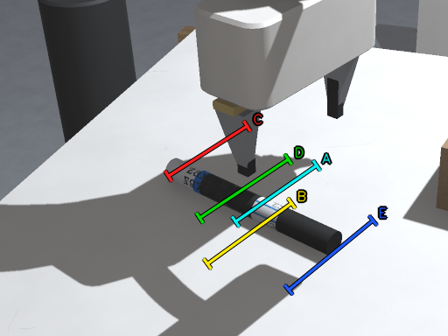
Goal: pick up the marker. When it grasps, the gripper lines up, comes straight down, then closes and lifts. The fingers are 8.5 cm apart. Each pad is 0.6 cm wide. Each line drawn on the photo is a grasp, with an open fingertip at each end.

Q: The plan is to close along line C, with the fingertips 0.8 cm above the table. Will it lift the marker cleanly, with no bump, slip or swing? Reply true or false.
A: false
